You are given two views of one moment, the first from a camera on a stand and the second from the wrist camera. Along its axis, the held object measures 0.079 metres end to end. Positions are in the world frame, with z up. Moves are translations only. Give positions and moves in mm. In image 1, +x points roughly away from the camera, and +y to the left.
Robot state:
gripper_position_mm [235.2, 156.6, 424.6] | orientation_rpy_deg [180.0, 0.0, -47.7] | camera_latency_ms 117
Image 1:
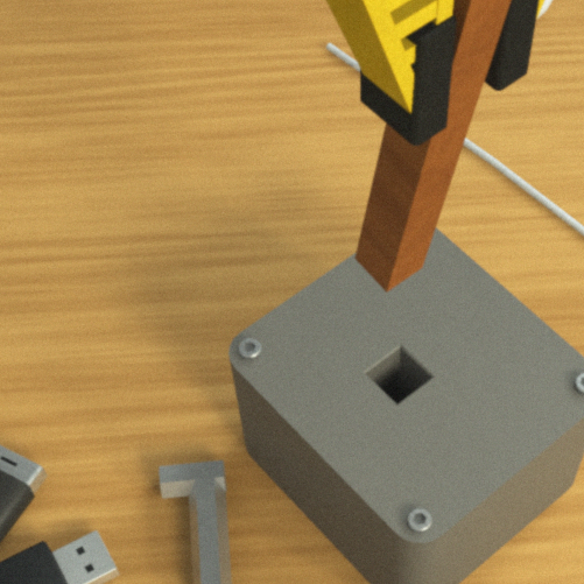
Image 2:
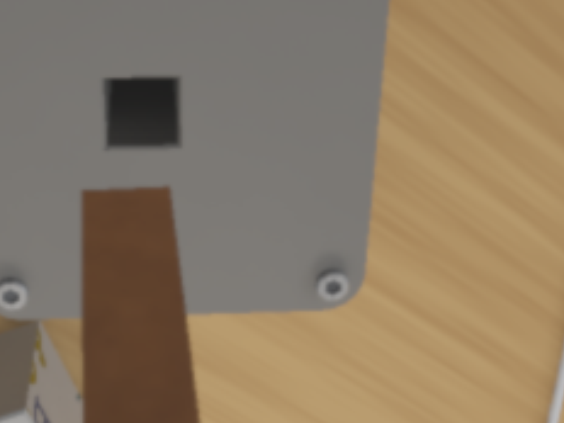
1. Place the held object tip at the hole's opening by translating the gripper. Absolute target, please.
[234.1, 153.3, 384.9]
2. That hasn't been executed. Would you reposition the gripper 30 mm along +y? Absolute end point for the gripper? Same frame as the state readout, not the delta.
[235.2, 186.6, 424.6]
